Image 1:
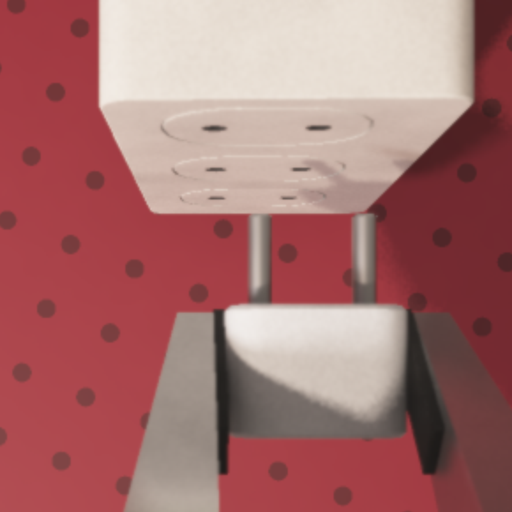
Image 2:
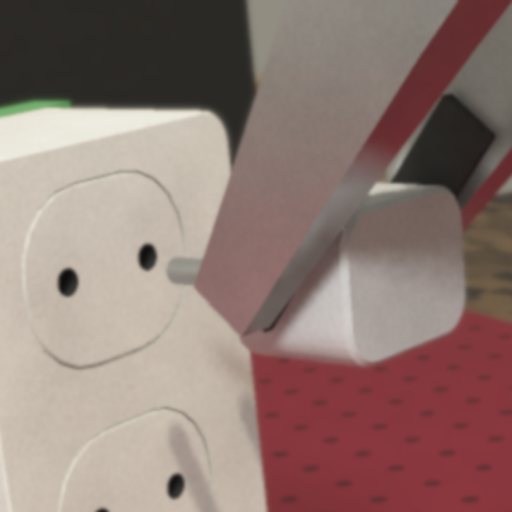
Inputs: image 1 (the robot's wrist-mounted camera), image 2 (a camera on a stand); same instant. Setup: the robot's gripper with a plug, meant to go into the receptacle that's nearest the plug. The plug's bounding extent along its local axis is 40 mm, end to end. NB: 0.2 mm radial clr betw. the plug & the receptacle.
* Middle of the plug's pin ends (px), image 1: (312, 214)
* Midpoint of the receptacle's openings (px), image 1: (266, 128)
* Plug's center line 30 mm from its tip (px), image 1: (312, 379)
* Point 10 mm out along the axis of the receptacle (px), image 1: (266, 182)
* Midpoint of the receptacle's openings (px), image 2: (108, 269)
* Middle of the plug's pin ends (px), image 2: (212, 258)
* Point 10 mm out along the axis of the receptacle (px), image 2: (152, 273)
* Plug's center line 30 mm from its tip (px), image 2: (357, 270)
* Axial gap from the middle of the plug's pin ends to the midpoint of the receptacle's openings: 16.0 mm
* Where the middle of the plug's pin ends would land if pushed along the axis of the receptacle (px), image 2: (141, 252)
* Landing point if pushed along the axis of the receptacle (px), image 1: (312, 126)
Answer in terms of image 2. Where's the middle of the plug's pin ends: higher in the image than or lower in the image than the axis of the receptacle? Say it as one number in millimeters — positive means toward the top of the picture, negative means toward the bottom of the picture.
3.3
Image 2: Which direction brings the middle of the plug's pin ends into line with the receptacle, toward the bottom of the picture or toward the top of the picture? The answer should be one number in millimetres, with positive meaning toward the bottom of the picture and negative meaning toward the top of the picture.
3.3
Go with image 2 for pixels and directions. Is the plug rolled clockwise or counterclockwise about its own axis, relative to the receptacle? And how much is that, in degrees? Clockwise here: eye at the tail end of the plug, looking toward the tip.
Clockwise, 2°
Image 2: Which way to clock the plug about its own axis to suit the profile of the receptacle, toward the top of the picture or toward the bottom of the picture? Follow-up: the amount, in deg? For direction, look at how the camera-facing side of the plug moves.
Down, 2°
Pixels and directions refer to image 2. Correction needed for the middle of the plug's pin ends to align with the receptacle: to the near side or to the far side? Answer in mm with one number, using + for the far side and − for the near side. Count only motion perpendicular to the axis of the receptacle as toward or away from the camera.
-7.6
